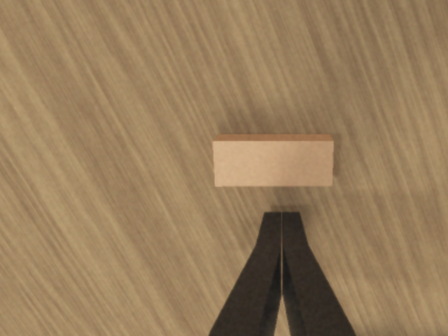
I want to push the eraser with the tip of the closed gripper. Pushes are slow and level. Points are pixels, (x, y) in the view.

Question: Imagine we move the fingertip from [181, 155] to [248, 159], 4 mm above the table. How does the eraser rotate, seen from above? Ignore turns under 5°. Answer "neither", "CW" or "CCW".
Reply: neither
